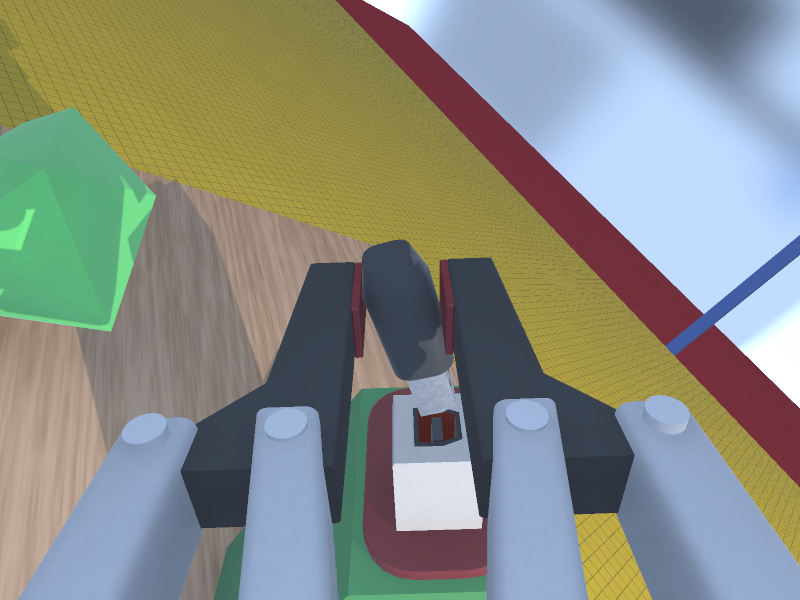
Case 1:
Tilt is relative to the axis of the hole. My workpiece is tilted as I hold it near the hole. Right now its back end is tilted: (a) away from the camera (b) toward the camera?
b
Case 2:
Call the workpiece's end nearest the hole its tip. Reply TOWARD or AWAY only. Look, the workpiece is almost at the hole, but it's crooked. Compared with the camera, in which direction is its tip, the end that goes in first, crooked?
AWAY
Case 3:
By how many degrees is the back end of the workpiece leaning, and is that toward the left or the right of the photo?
13°, toward the left.
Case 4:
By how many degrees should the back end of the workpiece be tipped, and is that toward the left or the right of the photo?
13°, toward the right.
